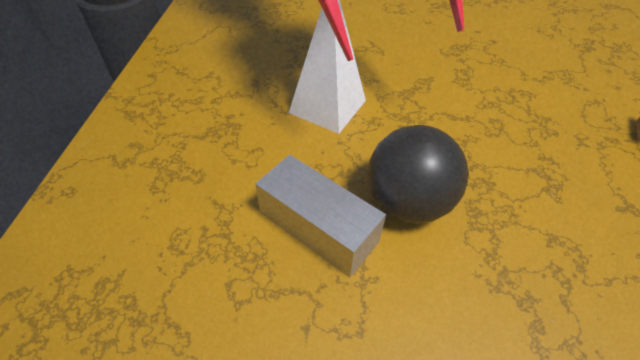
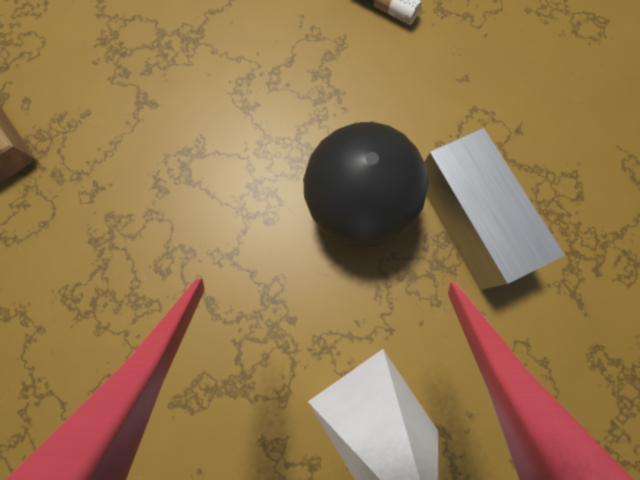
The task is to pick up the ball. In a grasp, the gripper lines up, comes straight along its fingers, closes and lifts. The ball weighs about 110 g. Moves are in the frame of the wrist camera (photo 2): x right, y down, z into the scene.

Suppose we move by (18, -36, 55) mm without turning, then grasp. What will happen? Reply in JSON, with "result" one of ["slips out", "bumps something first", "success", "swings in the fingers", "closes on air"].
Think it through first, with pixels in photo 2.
Open fingertips: (271, 202) and (444, 204)
Their height above the table: 52 mm
Way in: clear.
The fingers overlap it by 12 mm from their tips.
They meet a corner or a slope.
That's too steep for friction to hold.
Answer: {"result": "slips out"}

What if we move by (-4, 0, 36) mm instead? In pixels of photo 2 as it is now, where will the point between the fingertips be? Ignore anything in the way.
(315, 276)

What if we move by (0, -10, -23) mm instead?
(326, 263)

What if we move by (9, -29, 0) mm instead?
(350, 207)
